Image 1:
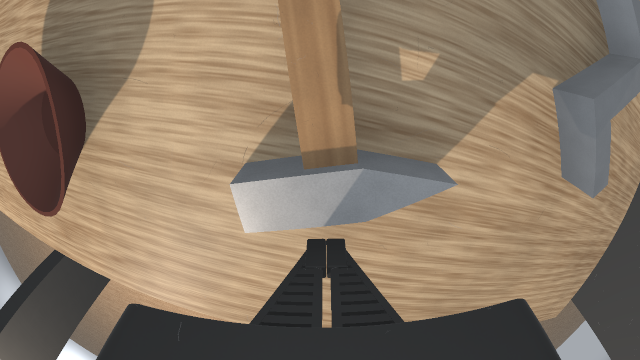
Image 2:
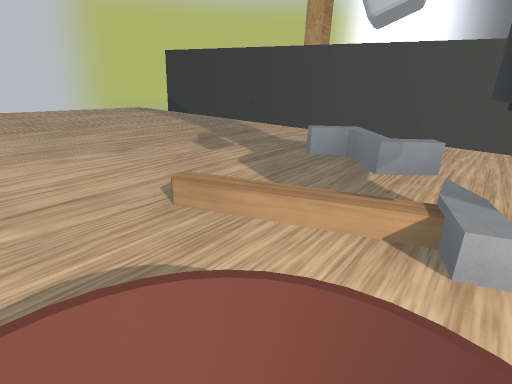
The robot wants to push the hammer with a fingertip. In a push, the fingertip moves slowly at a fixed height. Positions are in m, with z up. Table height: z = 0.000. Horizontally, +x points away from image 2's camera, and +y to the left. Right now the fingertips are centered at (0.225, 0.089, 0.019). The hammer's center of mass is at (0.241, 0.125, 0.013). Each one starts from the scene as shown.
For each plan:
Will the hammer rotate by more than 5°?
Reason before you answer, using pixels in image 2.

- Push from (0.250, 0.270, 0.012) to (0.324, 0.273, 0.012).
Center of mass: (444, 224)
Path: (197, 210) to (209, 175)
Looking along the push, its line passes 0.145 m left of the center of mass.
Pushing on the left turns it clockwise.
Answer: Yes.

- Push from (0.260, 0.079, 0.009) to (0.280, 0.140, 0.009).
Center of mass: (444, 224)
Path: (495, 219) to (389, 204)
Looking along the push, its line passes 0.032 m right of the center of mass.
Pushing on the right turns it counterclockwise.
Answer: Yes.

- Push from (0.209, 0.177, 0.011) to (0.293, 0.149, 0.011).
Center of mass: (444, 224)
Path: (373, 251) to (370, 195)
Looking along the push, its line passes 0.040 m left of the center of mass.
Pushing on the left turns it clockwise.
Answer: Yes.
